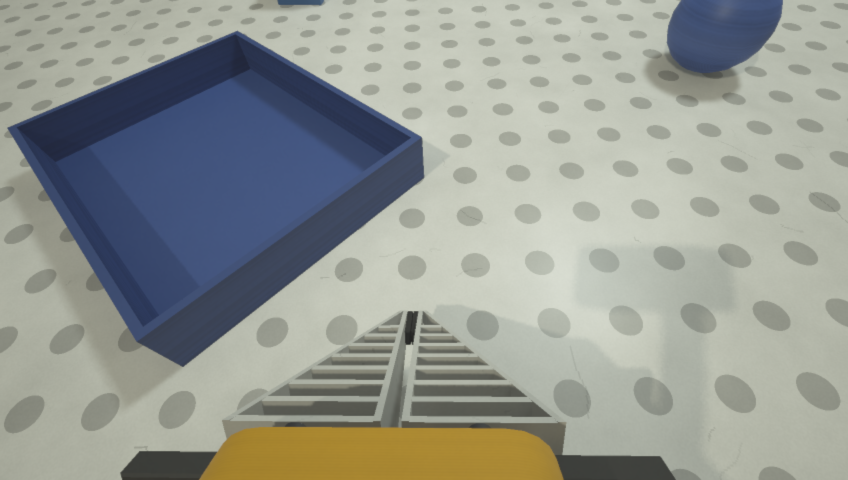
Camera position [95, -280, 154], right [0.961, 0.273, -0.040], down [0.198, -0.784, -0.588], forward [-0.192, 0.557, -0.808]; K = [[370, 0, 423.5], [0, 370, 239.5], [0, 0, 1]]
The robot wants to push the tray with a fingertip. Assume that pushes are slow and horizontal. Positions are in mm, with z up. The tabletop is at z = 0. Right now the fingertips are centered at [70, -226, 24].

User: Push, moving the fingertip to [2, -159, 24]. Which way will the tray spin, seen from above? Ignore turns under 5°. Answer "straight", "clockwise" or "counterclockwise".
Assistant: counterclockwise

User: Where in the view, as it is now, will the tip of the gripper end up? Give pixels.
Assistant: [324, 168]

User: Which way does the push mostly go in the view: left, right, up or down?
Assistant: up

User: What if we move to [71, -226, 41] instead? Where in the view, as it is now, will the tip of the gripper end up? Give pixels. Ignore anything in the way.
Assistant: [413, 297]
